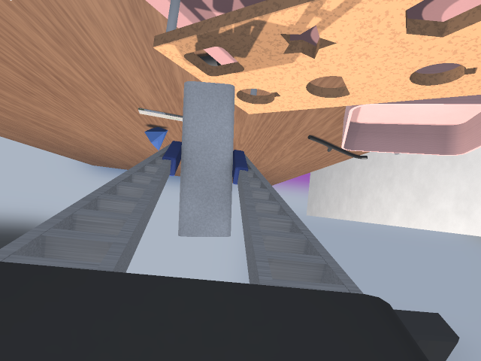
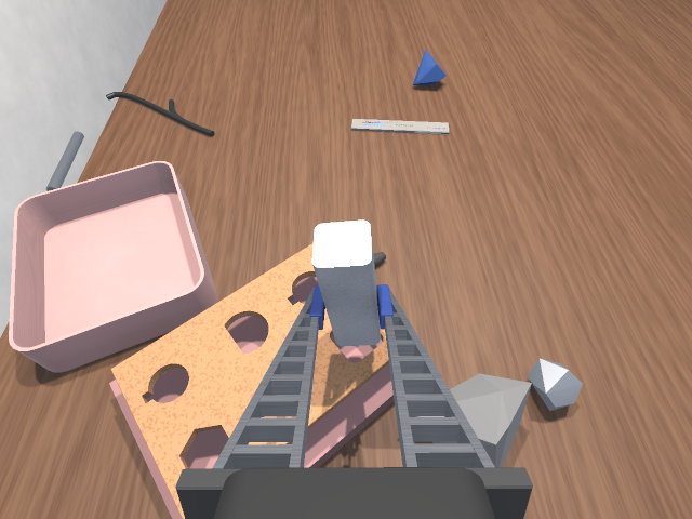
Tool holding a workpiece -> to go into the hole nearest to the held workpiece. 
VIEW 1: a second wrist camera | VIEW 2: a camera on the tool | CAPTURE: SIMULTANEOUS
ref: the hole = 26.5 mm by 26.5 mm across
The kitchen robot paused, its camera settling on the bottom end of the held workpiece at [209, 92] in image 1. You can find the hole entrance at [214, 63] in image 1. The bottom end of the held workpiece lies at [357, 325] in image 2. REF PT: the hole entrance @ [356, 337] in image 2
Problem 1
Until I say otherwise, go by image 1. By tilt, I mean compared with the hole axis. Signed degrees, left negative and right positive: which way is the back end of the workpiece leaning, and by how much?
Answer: +5°
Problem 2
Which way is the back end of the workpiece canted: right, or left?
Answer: It's canted right.
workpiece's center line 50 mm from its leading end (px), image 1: [206, 183]
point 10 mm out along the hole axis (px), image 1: [212, 80]
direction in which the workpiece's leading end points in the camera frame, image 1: [0.03, -1.00, 0.06]
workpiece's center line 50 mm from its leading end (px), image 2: [348, 277]
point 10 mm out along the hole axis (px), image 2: [356, 329]
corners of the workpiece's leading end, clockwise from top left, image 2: [336, 307], [378, 305], [380, 344], [335, 346]
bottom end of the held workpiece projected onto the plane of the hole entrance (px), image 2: [357, 337]
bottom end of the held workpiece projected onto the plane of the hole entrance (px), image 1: [213, 62]
